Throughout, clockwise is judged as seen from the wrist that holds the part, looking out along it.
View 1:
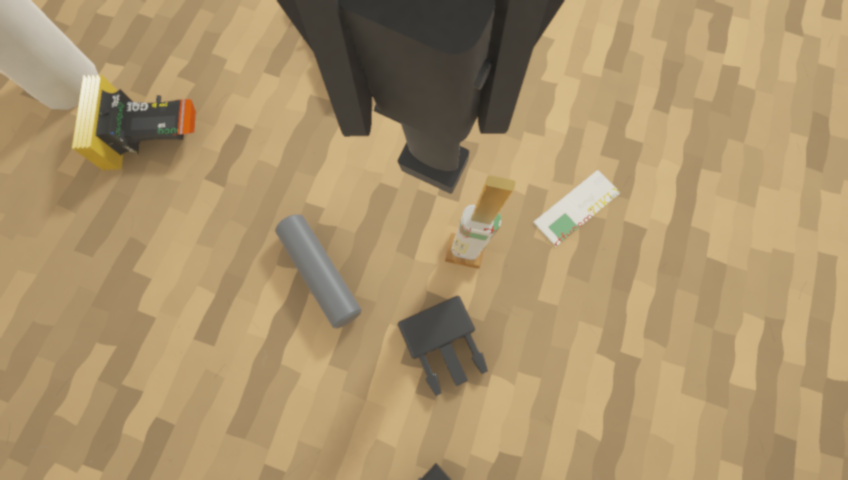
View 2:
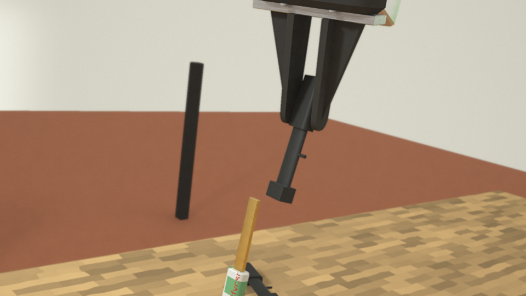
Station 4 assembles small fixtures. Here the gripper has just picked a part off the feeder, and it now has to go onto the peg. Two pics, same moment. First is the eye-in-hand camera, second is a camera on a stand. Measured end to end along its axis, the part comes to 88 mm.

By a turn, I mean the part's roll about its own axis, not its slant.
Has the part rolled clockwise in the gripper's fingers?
yes
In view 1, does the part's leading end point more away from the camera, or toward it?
away
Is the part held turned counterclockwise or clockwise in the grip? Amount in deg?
27° clockwise
